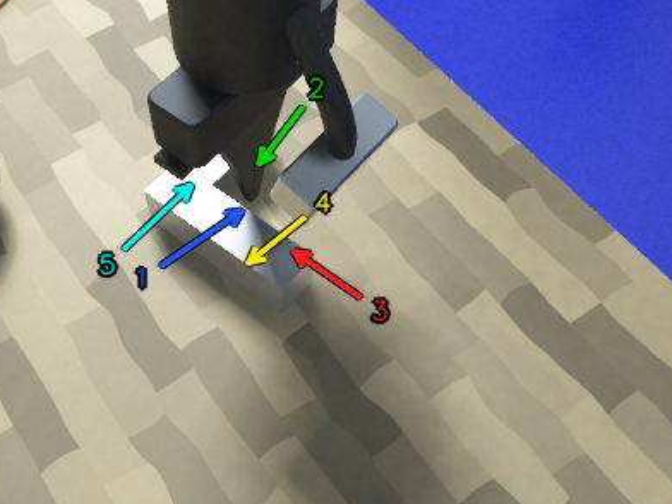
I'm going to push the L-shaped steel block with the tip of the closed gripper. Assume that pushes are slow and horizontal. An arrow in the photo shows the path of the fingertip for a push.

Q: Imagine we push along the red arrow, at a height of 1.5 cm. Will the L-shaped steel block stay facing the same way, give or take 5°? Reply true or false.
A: true
